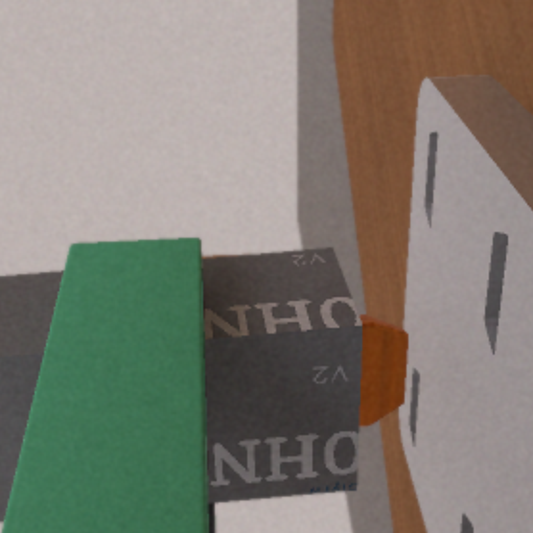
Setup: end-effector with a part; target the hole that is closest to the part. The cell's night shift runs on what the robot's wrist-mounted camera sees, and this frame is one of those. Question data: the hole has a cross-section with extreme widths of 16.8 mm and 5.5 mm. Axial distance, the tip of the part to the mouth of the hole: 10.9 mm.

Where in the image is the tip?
(402, 362)

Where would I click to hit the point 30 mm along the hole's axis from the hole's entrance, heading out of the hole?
(252, 295)

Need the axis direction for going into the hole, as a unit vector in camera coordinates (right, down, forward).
[1.00, -0.03, -0.05]

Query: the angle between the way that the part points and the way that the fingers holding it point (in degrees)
87°

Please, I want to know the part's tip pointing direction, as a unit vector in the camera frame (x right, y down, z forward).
[1.00, -0.09, 0.01]

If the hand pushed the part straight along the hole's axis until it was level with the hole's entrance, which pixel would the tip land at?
(488, 360)

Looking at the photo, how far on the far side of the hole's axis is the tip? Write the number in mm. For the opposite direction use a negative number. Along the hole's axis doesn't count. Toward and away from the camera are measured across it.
4.9

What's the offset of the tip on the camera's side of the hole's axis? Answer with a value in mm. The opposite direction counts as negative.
-4.9

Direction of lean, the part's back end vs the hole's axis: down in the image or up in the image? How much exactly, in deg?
Down, 3°

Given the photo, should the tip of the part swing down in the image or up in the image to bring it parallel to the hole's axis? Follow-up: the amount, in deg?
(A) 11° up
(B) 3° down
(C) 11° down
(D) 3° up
B

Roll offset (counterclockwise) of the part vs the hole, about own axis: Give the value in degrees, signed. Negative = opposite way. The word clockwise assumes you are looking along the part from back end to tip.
-4

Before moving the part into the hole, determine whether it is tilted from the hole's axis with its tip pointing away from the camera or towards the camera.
Away

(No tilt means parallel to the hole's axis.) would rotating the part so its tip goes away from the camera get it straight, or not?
no
